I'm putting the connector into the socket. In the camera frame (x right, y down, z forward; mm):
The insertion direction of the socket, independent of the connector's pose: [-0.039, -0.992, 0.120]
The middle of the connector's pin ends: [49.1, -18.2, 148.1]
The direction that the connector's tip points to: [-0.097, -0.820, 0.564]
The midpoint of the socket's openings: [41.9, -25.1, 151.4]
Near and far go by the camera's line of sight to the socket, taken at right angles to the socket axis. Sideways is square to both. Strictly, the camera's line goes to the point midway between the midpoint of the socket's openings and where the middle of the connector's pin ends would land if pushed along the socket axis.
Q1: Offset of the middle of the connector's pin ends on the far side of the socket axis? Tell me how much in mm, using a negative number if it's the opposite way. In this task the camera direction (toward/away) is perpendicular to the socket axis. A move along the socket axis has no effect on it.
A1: -0.2
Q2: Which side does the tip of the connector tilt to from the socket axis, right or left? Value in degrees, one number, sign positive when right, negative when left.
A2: -12
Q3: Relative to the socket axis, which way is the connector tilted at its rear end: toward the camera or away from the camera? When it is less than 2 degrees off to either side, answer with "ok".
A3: Toward
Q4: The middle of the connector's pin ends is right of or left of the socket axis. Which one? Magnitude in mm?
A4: Right, 7.4 mm
